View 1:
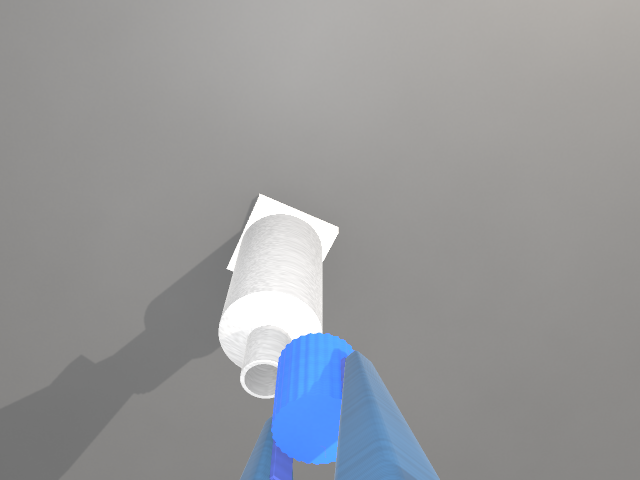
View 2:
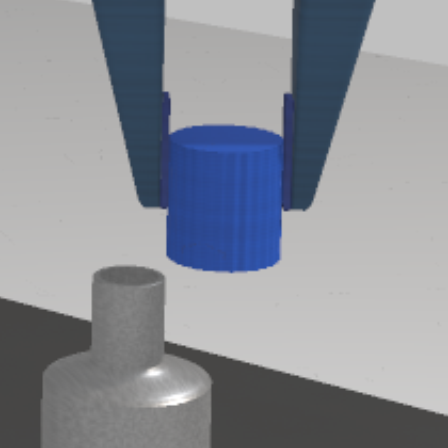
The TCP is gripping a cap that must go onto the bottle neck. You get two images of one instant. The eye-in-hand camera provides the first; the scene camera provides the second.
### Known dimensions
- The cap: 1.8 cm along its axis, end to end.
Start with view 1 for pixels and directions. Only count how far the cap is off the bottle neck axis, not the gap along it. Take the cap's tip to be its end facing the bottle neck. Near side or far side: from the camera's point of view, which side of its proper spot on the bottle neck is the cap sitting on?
Near side
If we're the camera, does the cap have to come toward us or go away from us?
away from us
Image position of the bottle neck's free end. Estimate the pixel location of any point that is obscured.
(264, 380)
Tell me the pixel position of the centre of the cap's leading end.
(318, 365)
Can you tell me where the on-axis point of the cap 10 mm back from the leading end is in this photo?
(318, 399)
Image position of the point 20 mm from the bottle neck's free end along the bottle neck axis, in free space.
(255, 452)
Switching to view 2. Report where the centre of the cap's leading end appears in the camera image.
(222, 255)
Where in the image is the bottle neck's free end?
(128, 275)
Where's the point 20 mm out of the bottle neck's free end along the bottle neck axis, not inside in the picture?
(131, 145)
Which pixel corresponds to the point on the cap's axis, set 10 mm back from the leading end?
(224, 190)
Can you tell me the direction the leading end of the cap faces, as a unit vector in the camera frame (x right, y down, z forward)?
[0.01, 0.98, 0.22]
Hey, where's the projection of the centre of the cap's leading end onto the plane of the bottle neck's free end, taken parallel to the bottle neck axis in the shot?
(222, 283)
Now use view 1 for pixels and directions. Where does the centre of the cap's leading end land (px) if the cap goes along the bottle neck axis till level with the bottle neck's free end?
(318, 352)
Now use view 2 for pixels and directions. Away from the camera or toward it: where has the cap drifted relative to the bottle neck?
Toward it
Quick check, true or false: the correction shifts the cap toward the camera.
False
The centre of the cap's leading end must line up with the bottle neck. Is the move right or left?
Left
